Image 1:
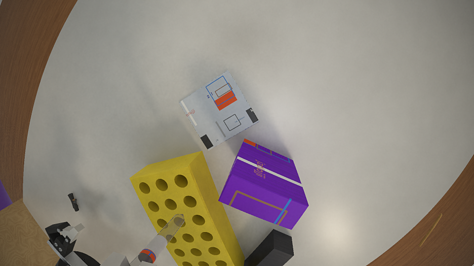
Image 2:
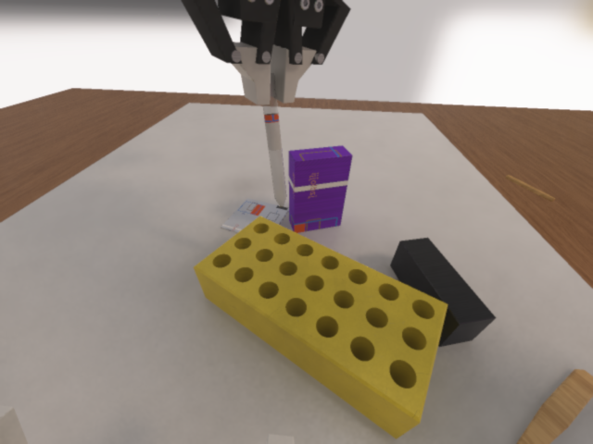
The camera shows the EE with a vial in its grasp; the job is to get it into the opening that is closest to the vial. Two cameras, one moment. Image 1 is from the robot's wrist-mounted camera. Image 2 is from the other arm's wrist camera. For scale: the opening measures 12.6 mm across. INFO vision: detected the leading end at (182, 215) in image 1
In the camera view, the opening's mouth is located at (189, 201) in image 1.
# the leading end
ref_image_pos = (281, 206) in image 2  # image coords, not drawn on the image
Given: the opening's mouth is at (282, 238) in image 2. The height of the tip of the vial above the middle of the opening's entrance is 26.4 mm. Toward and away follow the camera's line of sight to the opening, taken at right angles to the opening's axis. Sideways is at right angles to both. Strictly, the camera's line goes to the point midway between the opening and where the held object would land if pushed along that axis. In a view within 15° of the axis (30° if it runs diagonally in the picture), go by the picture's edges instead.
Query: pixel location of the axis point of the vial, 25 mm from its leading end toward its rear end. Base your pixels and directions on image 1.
(170, 229)

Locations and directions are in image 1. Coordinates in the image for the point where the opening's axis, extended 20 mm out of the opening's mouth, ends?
(181, 214)

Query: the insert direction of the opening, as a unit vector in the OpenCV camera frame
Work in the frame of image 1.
[0.13, -0.22, 0.97]

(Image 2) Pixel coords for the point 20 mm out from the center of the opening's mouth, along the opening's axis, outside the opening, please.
(281, 218)

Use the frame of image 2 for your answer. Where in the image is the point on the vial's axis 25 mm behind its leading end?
(277, 172)

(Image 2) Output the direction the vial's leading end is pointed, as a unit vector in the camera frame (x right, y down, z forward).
[0.07, 0.87, 0.49]

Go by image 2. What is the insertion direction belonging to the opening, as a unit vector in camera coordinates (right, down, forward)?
[-0.02, 0.76, 0.65]

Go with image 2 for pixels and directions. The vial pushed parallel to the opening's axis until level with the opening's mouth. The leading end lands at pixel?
(282, 233)

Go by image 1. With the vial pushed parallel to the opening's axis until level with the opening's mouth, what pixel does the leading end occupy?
(193, 198)

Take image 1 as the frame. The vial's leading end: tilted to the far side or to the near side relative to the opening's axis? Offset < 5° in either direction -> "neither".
far side

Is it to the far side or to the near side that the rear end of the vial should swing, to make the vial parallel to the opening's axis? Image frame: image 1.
far side

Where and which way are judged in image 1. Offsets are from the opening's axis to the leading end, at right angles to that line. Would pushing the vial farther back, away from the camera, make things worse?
No

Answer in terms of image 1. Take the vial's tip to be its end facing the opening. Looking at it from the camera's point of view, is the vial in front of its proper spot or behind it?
front

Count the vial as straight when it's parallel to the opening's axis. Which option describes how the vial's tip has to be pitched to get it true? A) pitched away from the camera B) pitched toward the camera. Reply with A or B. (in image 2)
A

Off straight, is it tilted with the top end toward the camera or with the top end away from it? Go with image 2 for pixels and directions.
Top away
